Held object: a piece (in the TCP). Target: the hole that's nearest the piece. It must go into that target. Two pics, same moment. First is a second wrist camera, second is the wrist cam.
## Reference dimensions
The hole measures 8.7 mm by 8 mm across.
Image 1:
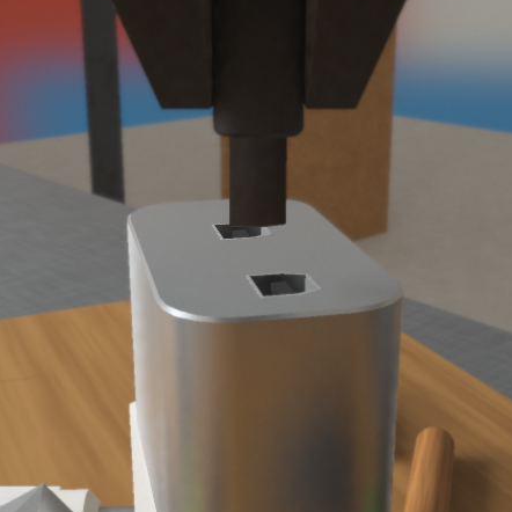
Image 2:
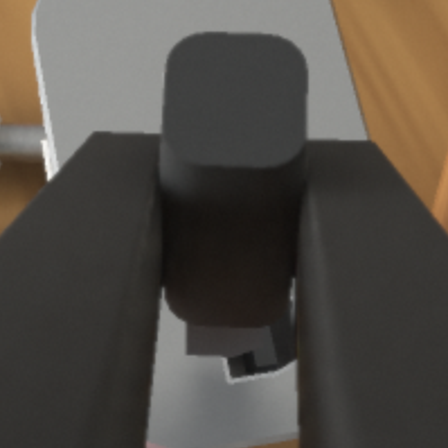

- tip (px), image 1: (258, 219)
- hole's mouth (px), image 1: (283, 284)
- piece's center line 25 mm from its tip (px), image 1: (258, 24)
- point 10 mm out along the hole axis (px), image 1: (284, 214)
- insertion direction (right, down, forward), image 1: [0.00, 0.95, 0.32]
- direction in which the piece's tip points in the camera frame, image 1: [0.00, 0.94, 0.34]
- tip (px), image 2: (225, 319)
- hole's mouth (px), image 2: (261, 333)
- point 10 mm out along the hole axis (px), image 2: (264, 292)
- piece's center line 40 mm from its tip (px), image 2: (234, 114)
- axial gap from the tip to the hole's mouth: 10 mm
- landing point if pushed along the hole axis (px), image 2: (224, 360)
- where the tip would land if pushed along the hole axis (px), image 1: (258, 291)

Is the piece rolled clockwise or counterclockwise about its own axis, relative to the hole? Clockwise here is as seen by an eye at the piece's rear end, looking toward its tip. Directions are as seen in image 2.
clockwise

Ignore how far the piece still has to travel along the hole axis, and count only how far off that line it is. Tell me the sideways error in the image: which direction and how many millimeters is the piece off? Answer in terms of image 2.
Left, 4 mm

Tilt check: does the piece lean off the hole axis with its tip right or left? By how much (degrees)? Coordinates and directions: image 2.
0°

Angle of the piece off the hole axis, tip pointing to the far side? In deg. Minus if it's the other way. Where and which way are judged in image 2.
+1

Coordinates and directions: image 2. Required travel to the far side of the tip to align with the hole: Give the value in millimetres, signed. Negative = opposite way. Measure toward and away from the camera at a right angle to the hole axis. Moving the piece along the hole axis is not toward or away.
+3

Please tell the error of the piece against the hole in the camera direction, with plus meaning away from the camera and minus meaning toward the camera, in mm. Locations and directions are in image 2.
-3 mm
